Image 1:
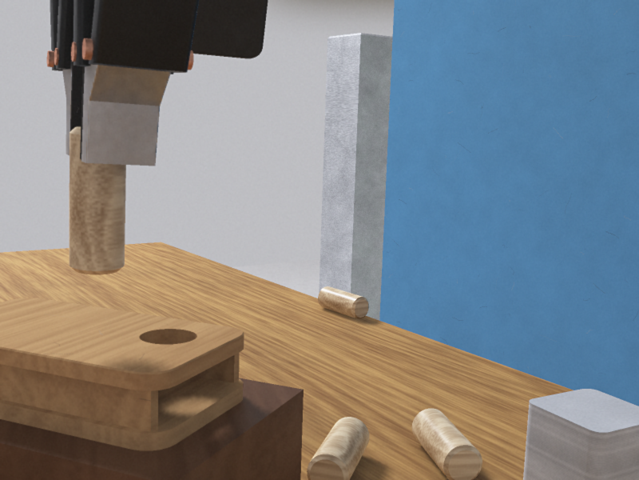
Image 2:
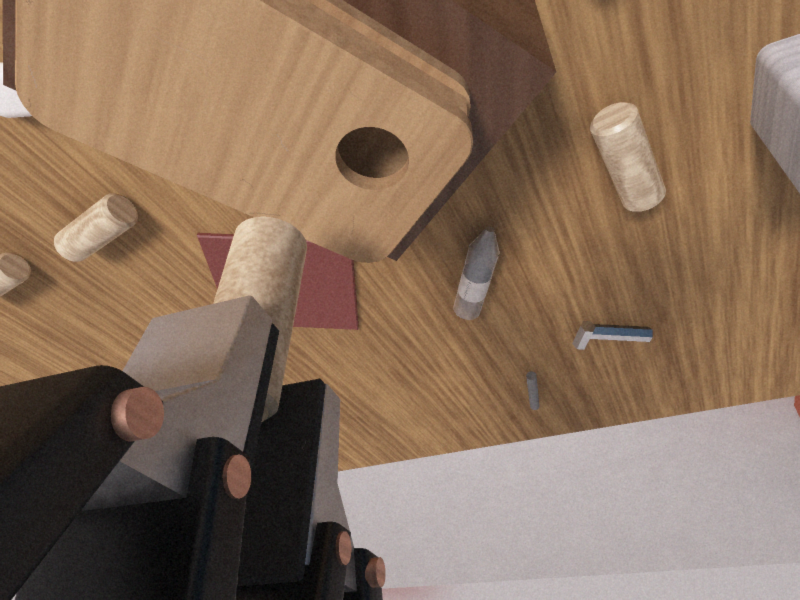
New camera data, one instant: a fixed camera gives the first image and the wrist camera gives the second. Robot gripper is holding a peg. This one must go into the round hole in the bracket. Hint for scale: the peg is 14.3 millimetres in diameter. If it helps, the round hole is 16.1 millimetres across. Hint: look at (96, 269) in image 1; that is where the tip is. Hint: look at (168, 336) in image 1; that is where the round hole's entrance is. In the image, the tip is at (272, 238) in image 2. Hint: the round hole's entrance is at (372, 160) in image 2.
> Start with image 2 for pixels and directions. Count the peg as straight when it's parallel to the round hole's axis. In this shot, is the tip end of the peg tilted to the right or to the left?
It's tilted to the left.

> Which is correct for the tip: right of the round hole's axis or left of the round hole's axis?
Left

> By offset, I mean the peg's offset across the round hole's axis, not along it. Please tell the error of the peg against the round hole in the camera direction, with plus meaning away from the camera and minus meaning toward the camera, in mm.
+10 mm

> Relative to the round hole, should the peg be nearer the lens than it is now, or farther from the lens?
Nearer

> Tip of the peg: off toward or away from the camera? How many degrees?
Toward, 2°

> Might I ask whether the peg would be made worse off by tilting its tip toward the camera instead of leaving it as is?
Yes
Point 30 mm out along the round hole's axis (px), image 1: (168, 230)
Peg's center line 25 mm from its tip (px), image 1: (97, 176)
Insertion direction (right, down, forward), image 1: [-0.03, 0.99, 0.15]
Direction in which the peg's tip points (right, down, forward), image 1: [-0.07, 0.98, 0.20]
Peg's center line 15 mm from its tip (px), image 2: (258, 296)
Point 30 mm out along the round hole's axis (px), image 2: (357, 257)
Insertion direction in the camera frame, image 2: [0.05, -0.76, 0.65]
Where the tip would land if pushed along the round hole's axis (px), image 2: (290, 177)
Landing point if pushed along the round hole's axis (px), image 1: (97, 341)
